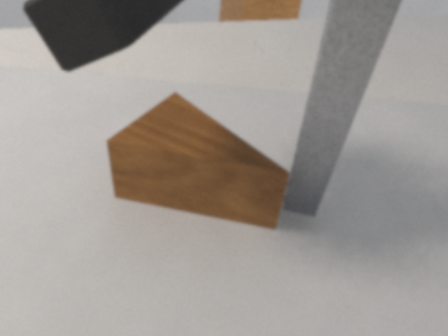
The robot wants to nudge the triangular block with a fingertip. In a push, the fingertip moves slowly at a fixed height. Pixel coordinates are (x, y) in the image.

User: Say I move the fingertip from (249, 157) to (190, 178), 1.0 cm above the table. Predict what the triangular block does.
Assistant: It slides, and turns clockwise by about 25° (seen from above).
